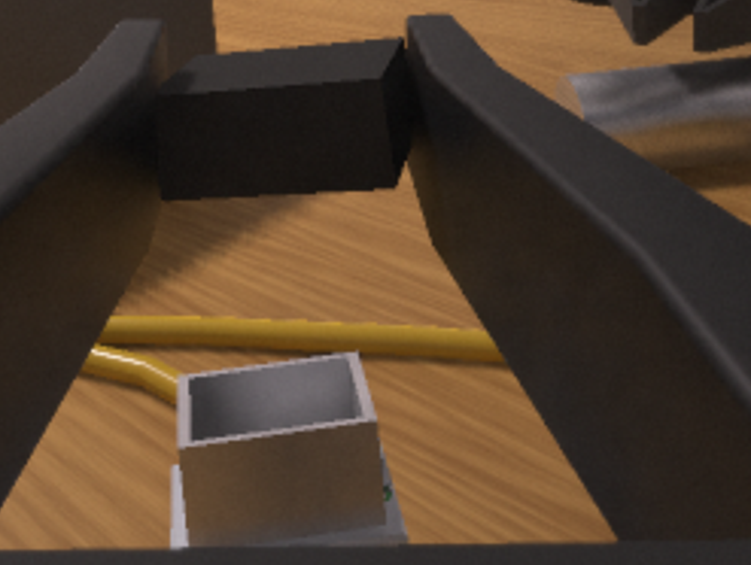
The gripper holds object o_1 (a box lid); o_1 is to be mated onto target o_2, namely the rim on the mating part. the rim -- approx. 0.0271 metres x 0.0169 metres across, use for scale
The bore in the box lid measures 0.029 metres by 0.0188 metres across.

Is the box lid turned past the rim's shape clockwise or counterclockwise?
clockwise
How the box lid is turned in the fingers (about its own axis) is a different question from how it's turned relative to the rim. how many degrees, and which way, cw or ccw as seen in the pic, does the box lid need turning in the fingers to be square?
14° ccw
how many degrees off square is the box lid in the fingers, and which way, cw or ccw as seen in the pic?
14° cw
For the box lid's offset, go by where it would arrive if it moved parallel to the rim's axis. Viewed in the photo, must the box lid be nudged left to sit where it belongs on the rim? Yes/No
Yes
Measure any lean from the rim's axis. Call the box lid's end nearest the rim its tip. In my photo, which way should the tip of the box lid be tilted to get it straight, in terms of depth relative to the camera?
Away from the camera
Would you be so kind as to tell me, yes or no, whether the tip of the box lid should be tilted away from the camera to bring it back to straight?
Yes
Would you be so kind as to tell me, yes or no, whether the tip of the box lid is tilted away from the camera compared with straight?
No
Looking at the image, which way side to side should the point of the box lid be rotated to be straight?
Left
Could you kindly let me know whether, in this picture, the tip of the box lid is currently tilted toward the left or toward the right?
The tip is tilted toward the right.
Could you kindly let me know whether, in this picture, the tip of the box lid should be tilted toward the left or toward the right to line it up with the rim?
The tip should be tilted toward the left.
